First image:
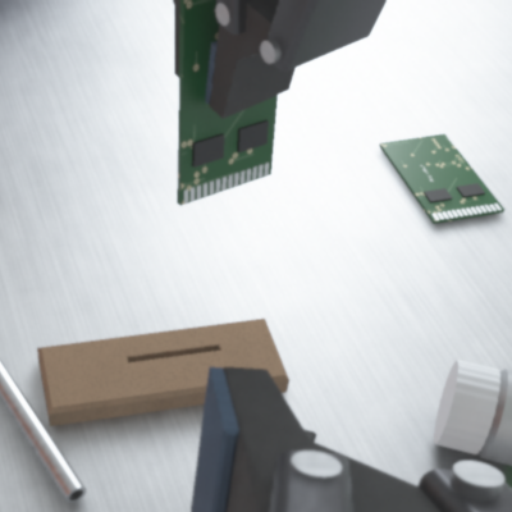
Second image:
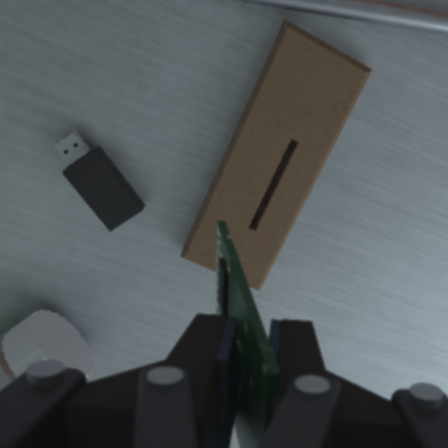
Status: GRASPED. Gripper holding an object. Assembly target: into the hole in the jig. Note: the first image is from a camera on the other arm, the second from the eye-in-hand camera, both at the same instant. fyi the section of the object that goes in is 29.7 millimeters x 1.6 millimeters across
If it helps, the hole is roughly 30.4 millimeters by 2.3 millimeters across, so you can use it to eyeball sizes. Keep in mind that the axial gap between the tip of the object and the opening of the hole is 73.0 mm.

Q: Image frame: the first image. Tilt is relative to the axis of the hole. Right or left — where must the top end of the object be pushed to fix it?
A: It must be pushed to the right.

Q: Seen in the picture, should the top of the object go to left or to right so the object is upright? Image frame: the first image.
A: right

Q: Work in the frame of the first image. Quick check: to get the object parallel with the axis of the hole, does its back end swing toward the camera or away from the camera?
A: toward

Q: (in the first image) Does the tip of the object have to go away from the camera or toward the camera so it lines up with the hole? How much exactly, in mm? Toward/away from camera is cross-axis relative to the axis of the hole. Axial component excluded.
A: 8.3 mm away

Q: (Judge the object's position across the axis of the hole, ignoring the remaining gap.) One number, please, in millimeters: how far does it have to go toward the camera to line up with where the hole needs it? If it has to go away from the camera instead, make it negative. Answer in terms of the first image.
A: -8.3 mm

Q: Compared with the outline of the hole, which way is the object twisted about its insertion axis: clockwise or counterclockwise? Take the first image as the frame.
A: It's twisted counterclockwise.

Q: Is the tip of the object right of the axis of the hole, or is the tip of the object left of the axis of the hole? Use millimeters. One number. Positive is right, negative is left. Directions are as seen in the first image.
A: 10.2

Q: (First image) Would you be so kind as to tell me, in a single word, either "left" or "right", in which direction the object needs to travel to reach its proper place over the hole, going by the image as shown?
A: left
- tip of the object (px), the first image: [225, 189]
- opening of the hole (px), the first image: [174, 353]
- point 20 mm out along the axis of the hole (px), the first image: [177, 309]
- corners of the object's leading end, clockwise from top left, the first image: [176, 204], [267, 173], [271, 175], [180, 206]
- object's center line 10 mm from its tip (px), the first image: [227, 152]
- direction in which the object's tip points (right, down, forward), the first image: [0.01, 0.78, 0.63]
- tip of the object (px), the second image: [219, 287]
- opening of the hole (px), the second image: [272, 186]
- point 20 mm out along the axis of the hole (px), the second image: [274, 205]
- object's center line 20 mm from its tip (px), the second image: [235, 339]
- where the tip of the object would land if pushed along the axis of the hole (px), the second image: [230, 191]
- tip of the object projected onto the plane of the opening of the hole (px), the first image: [204, 375]
